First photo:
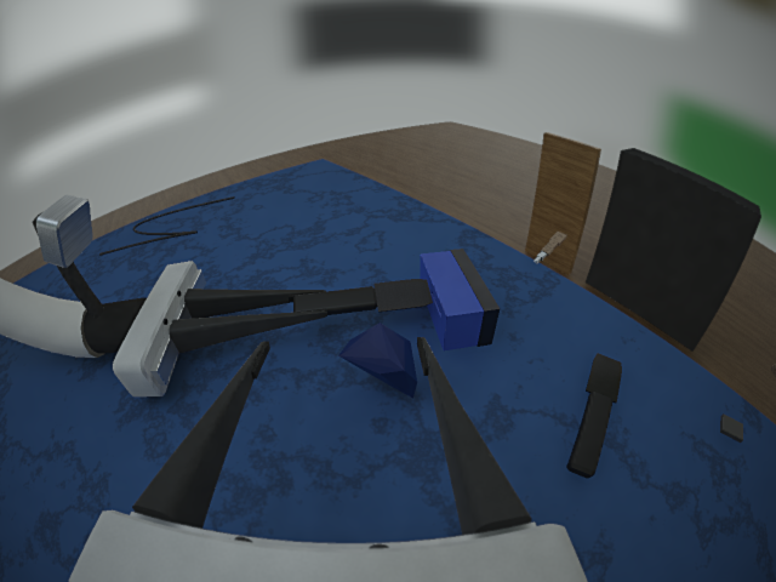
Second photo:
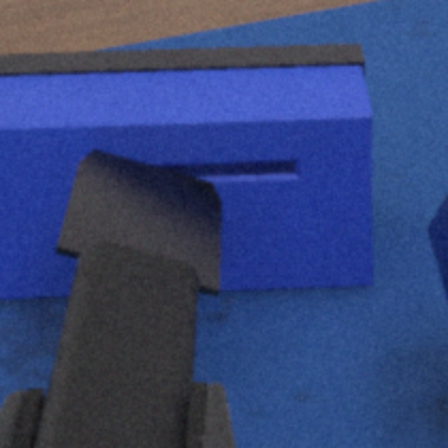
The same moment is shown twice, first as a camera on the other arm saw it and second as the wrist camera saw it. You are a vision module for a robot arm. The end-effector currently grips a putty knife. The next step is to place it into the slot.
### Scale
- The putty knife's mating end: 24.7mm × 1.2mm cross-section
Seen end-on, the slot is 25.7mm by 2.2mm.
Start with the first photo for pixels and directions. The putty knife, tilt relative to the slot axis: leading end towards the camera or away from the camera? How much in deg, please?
0°
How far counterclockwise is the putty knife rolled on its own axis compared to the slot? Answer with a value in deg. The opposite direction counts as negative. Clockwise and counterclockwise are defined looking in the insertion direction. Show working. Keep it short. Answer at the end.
Across its leading end, its midline runs from [427, 280] to [432, 302]
Matched to the slot, that would run from [426, 283] to [433, 299]
So it's rolled about 19° clockwise
So: -19
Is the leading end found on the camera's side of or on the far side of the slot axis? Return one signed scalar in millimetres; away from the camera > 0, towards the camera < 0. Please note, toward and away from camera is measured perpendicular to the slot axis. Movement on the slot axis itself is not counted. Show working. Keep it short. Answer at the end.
The first photo: leading end at [429, 291], slot at [435, 302]
The second photo: leading end at [152, 166], slot at [221, 171]
Let g be the gap along the axis, d the offset away from the first photo's camera, and s the offset downward in the first photo
s ≈ -9.0 mm
In the first photo it looks 3.3 mm out along the axis: 0.97 g + 0.23 d = 3.3
In the second photo it looks -11.8 mm across the axis (right is positive): -0.72 d + 0.69 s = -11.8
Solving: g = 1.6 mm, d = 7.8 mm
So: 7.8
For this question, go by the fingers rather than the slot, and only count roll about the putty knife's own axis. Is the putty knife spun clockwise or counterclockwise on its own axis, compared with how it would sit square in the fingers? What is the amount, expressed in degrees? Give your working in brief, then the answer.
Across its leading end, its midline runs from [427, 280] to [432, 302]
Square in the fingers, that would run from [426, 283] to [433, 299]
So it's rolled about 19° clockwise
So: clockwise, 19°
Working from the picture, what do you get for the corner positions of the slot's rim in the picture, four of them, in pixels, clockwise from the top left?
[431, 290], [440, 312], [440, 315], [431, 293]
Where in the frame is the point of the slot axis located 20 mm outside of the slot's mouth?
[408, 306]
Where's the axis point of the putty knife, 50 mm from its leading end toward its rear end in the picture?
[363, 299]
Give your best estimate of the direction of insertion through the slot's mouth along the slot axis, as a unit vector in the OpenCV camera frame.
[0.99, -0.12, 0.09]
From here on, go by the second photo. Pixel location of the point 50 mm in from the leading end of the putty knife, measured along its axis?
[133, 302]
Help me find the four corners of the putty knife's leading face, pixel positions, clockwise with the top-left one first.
[95, 149], [210, 181], [209, 184], [94, 152]
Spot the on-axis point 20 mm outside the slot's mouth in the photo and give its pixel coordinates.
[219, 219]
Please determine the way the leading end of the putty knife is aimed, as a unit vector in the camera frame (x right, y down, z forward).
[-0.05, -0.38, 0.92]
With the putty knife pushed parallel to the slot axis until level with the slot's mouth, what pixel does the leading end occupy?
[153, 163]
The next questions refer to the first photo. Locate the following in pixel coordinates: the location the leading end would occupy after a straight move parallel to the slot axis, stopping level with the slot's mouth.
[432, 290]
